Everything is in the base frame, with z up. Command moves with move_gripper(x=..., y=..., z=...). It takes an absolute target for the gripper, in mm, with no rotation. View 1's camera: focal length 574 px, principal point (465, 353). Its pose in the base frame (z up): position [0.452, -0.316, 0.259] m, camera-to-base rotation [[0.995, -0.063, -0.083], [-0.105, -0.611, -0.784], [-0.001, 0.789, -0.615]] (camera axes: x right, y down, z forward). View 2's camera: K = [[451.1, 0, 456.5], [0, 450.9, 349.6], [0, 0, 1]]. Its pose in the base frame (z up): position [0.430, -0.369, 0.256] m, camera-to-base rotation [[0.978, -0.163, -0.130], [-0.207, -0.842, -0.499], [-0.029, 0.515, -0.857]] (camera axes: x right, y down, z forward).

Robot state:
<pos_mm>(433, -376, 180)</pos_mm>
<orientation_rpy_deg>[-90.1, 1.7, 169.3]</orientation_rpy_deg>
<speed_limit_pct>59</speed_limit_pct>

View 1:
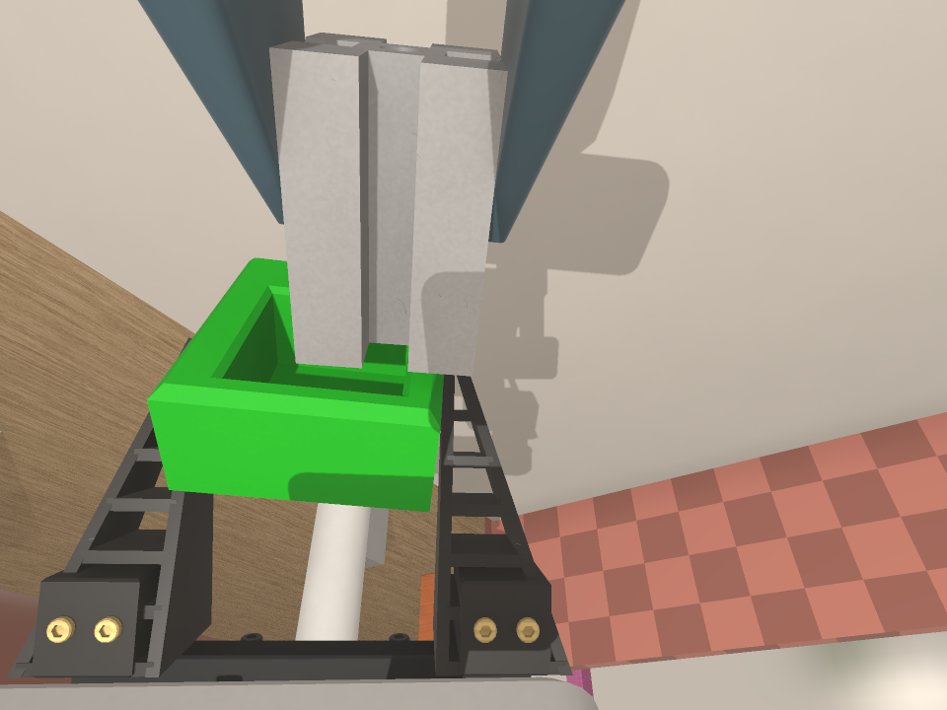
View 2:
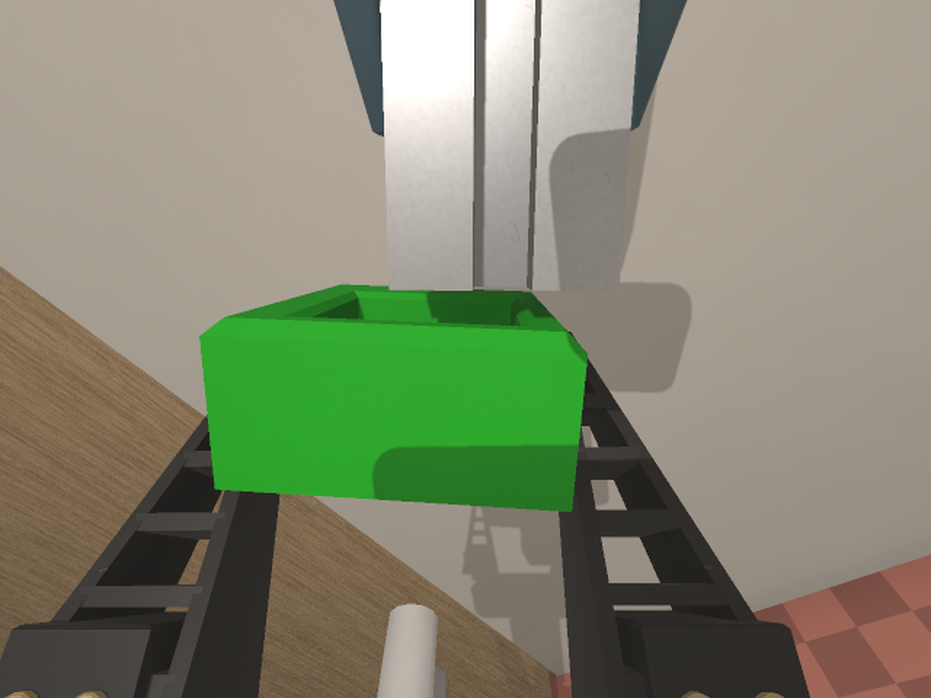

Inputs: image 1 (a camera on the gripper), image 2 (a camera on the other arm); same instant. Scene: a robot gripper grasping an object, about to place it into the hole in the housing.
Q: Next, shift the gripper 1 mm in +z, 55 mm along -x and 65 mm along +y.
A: move_gripper(x=378, y=-311, z=181)
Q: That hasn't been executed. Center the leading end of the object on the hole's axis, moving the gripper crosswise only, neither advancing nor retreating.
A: move_gripper(x=421, y=-374, z=179)
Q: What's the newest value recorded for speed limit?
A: 59%
